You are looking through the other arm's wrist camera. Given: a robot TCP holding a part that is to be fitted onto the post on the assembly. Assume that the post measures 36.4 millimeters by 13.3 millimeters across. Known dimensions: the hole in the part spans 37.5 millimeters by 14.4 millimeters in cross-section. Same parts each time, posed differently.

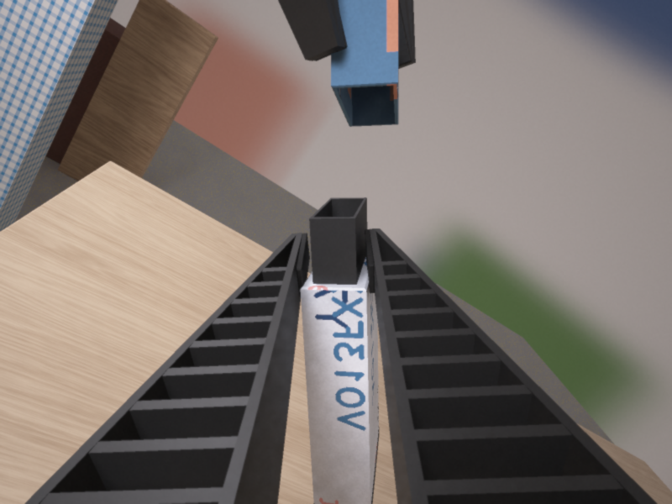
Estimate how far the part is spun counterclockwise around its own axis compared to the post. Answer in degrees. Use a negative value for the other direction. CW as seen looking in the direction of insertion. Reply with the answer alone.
1.1

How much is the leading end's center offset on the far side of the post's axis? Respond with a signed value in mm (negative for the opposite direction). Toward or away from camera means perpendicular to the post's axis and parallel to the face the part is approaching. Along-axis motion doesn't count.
-4.7
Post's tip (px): (341, 206)
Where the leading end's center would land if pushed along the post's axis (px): (371, 208)

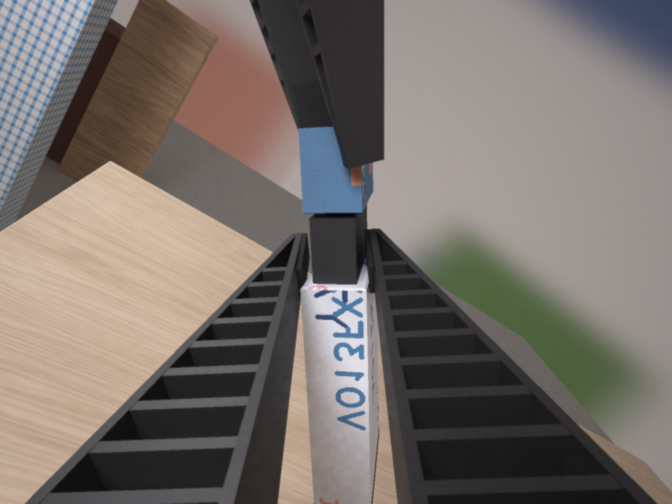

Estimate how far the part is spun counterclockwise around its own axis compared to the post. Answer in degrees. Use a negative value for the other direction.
0.0

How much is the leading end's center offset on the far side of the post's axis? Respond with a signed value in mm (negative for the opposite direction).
0.1
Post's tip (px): (341, 206)
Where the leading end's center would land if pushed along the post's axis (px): (342, 206)

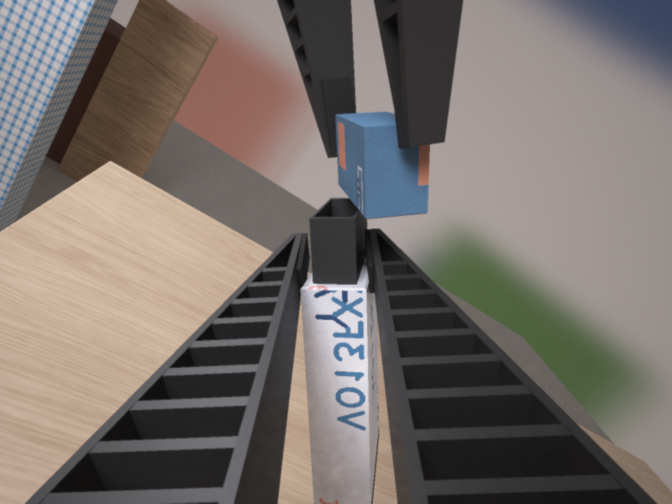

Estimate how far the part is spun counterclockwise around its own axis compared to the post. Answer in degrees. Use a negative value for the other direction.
18.8

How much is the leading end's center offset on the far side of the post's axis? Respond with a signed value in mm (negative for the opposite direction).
-7.7
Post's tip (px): (341, 206)
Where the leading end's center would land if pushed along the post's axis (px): (377, 210)

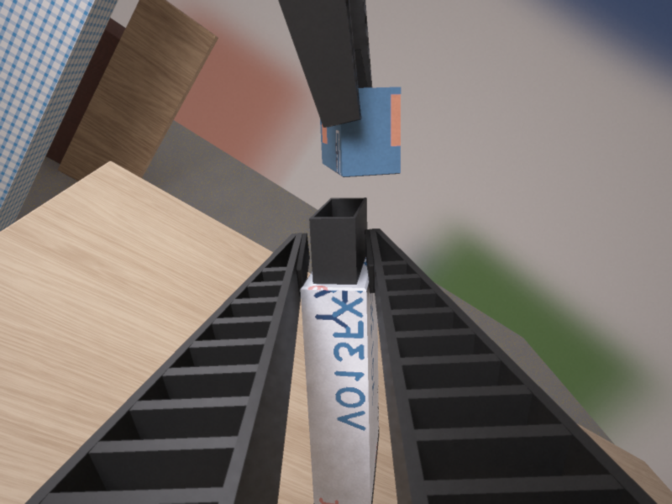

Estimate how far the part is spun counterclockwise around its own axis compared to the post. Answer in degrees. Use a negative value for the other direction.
18.9

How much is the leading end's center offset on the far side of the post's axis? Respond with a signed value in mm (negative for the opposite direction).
3.6
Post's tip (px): (341, 206)
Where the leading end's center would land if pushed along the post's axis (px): (357, 204)
